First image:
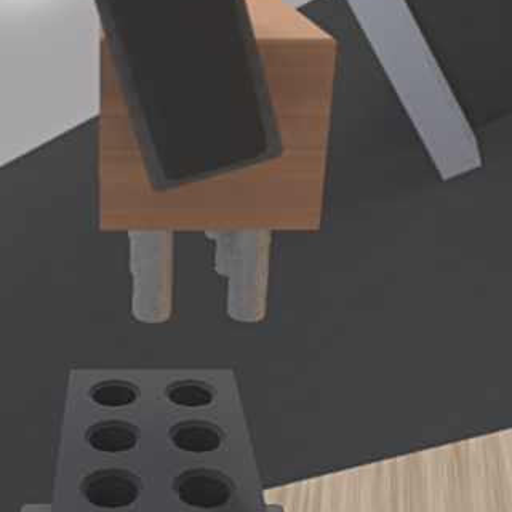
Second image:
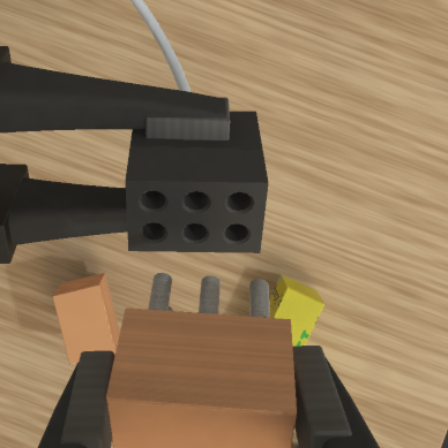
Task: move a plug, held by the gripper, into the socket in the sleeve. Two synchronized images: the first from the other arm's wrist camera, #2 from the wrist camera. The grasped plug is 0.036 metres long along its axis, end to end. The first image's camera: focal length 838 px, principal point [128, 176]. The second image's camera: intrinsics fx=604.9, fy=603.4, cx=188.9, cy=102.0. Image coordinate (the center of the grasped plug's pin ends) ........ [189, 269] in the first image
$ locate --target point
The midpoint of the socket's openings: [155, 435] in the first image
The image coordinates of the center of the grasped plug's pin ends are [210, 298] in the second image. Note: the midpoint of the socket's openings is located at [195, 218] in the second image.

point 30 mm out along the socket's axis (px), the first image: [157, 238]
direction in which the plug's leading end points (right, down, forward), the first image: [-0.01, 0.94, 0.35]
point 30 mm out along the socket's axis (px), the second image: [196, 304]
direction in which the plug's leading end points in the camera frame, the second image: [0.09, -0.54, 0.84]
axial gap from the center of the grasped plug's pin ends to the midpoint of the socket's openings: 24.0 mm
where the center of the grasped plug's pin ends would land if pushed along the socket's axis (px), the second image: [207, 230]
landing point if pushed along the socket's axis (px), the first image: [186, 421]
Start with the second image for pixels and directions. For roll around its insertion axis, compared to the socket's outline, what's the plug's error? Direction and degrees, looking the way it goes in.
Counterclockwise 1.6°
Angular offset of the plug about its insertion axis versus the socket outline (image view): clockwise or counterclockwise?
counterclockwise
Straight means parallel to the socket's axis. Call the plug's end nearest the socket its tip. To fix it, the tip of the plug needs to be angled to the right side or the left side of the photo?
It needs to be angled to the left side.
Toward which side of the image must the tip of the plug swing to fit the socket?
Left
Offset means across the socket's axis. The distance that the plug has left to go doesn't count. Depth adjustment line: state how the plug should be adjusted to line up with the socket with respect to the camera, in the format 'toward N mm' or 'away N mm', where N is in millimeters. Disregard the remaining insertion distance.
toward 5.0 mm
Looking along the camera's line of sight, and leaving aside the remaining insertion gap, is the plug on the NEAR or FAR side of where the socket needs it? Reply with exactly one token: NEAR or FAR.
FAR
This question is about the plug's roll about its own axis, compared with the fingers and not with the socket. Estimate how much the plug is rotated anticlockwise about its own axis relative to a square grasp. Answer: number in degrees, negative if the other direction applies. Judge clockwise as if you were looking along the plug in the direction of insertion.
0.0
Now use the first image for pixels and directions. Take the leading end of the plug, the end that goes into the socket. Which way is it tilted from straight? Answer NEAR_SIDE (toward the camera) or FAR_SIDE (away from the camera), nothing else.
FAR_SIDE
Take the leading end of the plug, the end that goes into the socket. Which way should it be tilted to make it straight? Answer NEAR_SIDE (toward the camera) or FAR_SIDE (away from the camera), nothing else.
NEAR_SIDE
